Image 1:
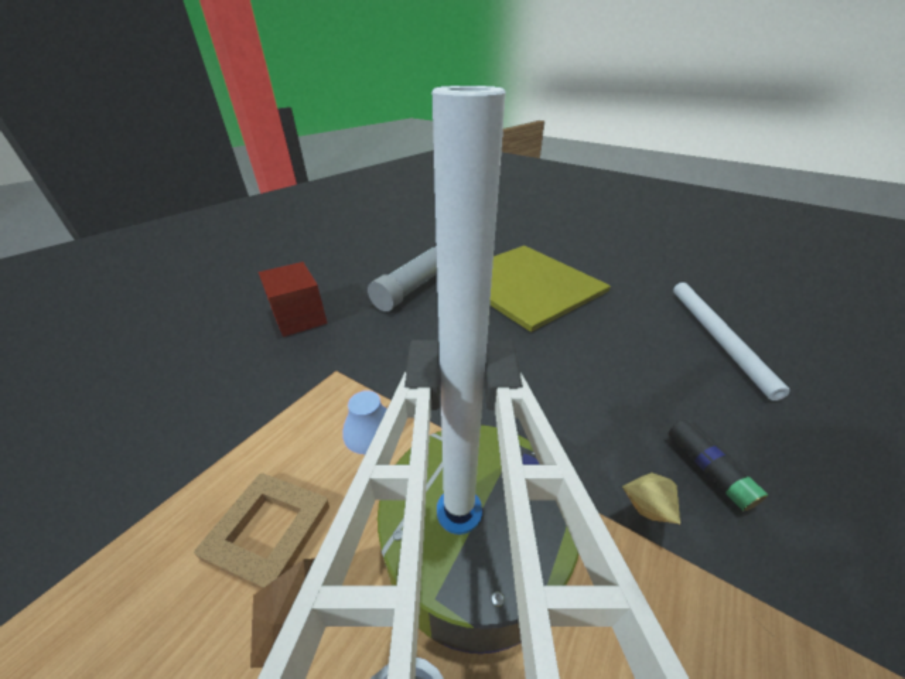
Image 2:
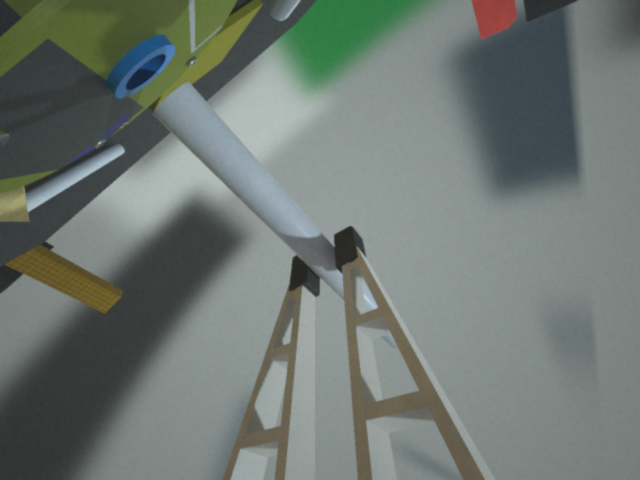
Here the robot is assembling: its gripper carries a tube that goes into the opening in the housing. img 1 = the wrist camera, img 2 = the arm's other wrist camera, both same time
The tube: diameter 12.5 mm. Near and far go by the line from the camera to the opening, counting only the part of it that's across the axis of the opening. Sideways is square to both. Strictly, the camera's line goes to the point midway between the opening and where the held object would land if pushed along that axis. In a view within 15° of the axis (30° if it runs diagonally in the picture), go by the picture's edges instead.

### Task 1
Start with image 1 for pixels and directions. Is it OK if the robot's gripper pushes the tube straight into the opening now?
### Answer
Yes. It's lined up and straight, so guide it straight in.
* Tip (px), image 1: [459, 499]
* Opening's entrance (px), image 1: [459, 508]
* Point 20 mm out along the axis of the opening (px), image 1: [460, 482]
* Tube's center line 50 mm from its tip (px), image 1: [461, 419]
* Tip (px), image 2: [171, 98]
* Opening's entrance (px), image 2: [146, 72]
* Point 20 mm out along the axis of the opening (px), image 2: [211, 140]
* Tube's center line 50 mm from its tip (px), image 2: [293, 227]
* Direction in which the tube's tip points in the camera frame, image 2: [-0.58, -0.64, -0.51]
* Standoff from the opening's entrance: 7.1 mm
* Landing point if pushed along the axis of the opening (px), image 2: [146, 72]
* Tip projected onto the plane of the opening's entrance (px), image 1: [459, 508]
